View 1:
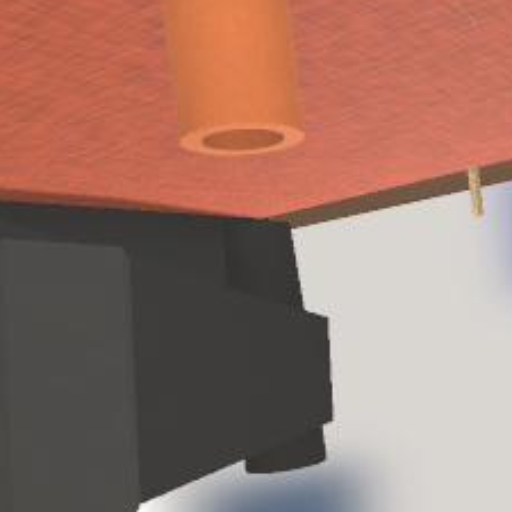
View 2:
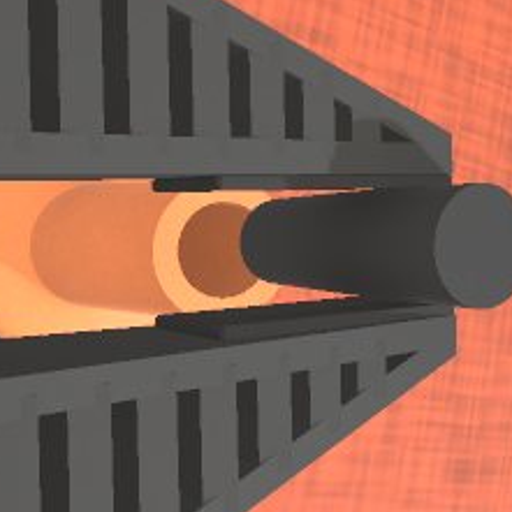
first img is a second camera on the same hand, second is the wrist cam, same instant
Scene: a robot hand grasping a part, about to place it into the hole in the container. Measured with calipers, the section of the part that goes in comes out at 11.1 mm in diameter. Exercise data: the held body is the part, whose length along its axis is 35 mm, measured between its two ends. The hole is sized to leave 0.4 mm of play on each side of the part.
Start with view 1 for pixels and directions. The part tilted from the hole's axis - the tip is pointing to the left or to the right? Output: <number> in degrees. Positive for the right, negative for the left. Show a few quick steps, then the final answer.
Tip at (256, 227)
30 mm back along its center line: (282, 430)
If it were straight, that would be at (282, 430)
The difference has a component of 0.0 px to the left
At about 7.04 px/mm, that's 0.0 / 7.04 = 0.0 mm
Its back end leans asin(0.0 / 30) = 0° that way
Answer: 0
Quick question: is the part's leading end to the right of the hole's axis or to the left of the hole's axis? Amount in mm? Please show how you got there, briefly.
Tip at (256, 227), hole at (243, 140)
Gap along the axis ≈ 13.0 mm
Pushed straight in, it lands at (244, 137)
Its miss has a component of 1.8 px to the right
Scale that way ≈ 7.1 px/mm
Offset = 1.8 / 7.1 = 0.3 mm
Answer: Right, 0.3 mm
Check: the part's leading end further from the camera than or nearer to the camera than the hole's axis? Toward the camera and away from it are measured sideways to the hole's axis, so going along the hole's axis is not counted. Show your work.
View 1: tip at (256, 227), hole at (243, 140)
View 2: tip at (279, 241), hole at (224, 249)
Let g be the gap along the axis, d the offset away from view 1's camera, and s the offset to the right in view 1
s ≈ 0.3 mm
In view 1 it looks 12.2 mm out along the axis: 0.97 g + 0.25 d = 12.2
In view 2 it looks -1.2 mm across the axis (down is positive): 0.8 d - 0.59 s = -1.2
Solving: g = 12.9 mm, d = -1.3 mm
Answer: Nearer
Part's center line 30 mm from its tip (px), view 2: (450, 245)
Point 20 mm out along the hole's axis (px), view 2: (318, 252)
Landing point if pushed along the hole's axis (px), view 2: (221, 240)
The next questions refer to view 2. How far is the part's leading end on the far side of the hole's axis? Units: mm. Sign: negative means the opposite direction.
-0.5
